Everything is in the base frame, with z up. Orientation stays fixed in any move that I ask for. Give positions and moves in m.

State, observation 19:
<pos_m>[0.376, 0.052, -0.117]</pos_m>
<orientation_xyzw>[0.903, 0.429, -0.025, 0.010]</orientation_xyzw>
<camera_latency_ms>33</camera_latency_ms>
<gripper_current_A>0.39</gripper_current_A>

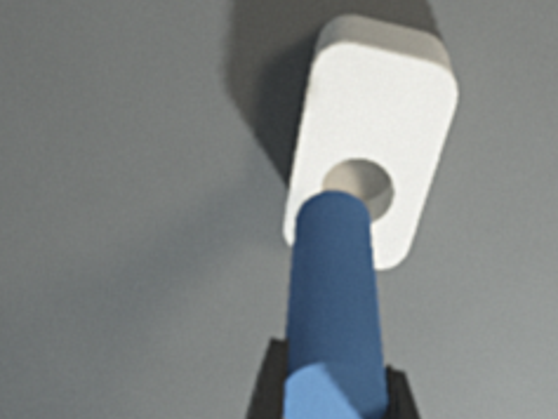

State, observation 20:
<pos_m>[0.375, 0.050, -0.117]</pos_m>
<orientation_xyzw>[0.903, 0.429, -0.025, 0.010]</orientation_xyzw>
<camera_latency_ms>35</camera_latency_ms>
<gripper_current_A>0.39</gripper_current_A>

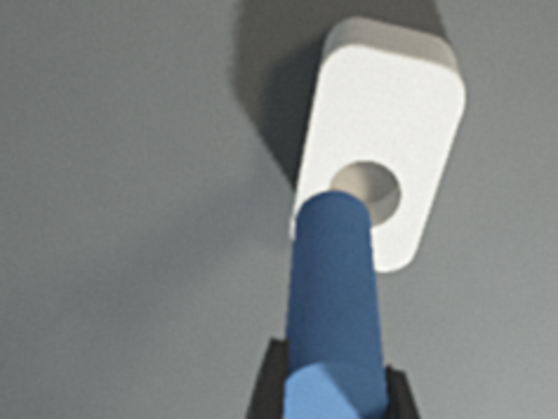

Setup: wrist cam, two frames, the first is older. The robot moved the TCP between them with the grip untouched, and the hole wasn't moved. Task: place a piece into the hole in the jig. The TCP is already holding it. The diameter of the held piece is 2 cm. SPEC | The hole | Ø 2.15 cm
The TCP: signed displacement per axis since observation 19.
[-0.001, -0.002, 0.000]

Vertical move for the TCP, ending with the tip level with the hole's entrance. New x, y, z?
[0.375, 0.050, -0.139]

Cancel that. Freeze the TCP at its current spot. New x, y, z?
[0.375, 0.050, -0.117]
